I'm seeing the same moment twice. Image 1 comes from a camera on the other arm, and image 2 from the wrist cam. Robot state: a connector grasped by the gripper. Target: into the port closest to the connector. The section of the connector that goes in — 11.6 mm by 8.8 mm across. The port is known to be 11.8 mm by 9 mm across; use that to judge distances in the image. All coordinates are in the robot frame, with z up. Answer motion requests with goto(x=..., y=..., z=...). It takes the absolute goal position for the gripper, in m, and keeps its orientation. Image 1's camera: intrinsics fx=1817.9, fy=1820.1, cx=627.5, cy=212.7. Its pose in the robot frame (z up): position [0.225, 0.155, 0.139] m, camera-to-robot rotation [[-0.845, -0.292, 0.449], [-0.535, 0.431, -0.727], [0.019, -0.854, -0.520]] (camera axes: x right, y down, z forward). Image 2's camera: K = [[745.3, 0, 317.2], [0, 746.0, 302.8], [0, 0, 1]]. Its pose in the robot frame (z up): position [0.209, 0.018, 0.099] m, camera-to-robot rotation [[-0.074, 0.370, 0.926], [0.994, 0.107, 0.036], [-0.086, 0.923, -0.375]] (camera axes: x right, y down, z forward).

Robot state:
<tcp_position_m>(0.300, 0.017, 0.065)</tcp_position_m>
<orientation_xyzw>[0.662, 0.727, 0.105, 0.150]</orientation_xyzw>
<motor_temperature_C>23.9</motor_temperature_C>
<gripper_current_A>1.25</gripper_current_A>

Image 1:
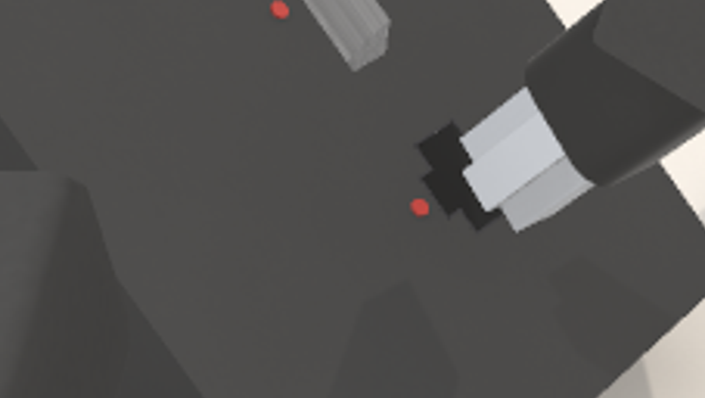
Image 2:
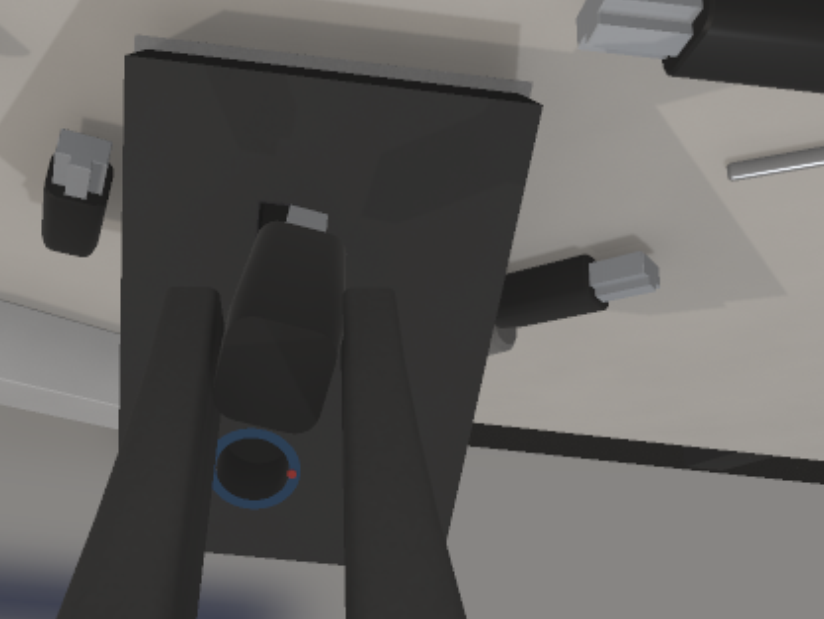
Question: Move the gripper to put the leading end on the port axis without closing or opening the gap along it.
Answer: goto(x=0.302, y=0.012, z=0.067)
